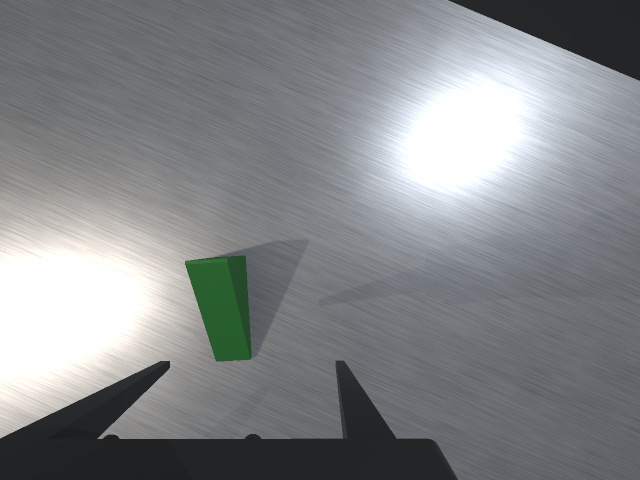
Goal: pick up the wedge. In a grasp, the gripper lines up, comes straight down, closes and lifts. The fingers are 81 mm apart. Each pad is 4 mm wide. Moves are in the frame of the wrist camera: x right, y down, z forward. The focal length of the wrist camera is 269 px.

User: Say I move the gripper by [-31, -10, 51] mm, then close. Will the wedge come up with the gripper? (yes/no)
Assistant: yes

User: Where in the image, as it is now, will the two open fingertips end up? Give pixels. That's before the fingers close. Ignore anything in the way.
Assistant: [165, 314] and [285, 314]

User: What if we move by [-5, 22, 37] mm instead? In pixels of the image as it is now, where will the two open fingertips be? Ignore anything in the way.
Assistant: [195, 372] and [324, 371]

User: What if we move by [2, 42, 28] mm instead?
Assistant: [199, 413] and [336, 413]
